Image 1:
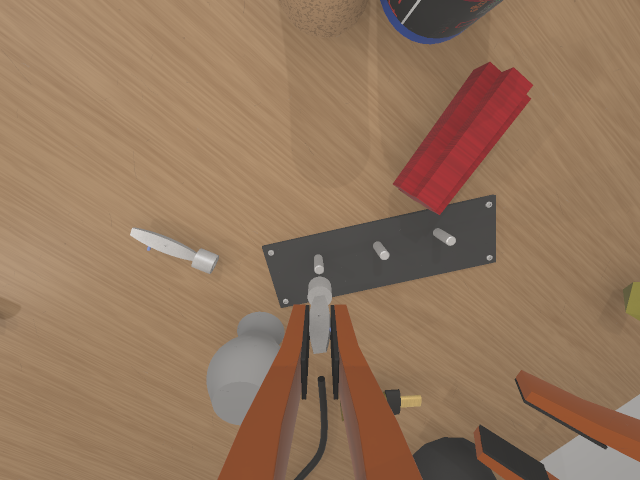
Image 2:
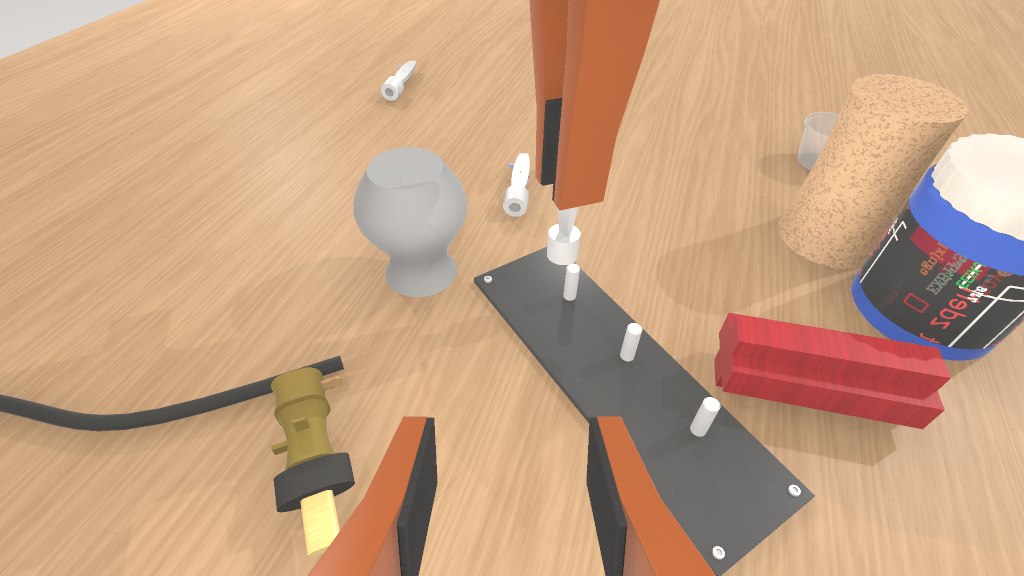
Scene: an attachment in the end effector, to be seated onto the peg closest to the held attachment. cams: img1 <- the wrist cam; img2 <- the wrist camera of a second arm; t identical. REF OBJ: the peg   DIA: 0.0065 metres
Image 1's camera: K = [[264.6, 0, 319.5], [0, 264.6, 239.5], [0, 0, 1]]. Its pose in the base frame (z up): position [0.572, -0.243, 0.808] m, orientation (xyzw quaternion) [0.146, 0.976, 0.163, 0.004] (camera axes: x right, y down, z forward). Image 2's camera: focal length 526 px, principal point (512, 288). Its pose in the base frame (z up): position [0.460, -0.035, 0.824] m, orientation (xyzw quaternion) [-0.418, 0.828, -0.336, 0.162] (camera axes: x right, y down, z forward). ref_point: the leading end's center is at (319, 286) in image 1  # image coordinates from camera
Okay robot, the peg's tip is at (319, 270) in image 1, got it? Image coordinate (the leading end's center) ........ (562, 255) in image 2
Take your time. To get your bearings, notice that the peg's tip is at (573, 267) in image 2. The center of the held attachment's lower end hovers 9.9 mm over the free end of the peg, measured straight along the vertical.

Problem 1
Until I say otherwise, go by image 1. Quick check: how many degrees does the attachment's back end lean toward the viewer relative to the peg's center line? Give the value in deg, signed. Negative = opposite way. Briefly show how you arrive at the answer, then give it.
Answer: If it were straight, the attachment would be seen about 29° from end-on
It's seen about 28° from end-on
Its back end leans 29 - 28 = 1° toward the viewer, so its leading end points away from the viewer
So: 1
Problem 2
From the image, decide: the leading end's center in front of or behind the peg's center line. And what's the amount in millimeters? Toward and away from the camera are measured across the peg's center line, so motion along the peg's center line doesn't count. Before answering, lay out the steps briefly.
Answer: Image 1: leading end at (319, 286), peg at (319, 270)
Image 2: leading end at (562, 255), peg at (573, 267)
Let g be the gap along the axis, d the offset away from image 1's camera, and s the offset to the right in image 1
s ≈ -0.5 mm
In image 1 it looks 10.4 mm out along the axis: 0.43 g + 0.9 d = 10.4
In image 2 it looks 4.9 mm out along the axis: 0.73 g - 0.39 d - 0.57 s = 4.9
Solving: g = 10.0 mm, d = 6.8 mm
So: behind, 6.8 mm
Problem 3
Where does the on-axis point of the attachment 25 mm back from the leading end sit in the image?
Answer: (319, 308)
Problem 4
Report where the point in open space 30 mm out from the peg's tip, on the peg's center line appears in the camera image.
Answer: (321, 293)
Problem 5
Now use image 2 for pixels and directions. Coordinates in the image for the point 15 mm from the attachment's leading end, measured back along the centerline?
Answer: (564, 229)
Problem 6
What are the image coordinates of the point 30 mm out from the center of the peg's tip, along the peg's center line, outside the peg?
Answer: (580, 218)
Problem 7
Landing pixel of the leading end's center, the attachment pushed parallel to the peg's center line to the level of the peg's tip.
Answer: (560, 270)
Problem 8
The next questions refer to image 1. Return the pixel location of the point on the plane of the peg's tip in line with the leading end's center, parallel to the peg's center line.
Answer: (319, 279)
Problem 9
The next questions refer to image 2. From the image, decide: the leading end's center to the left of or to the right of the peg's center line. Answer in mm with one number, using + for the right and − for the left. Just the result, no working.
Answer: -6.0
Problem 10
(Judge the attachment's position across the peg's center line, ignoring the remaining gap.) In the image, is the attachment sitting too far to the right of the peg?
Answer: No
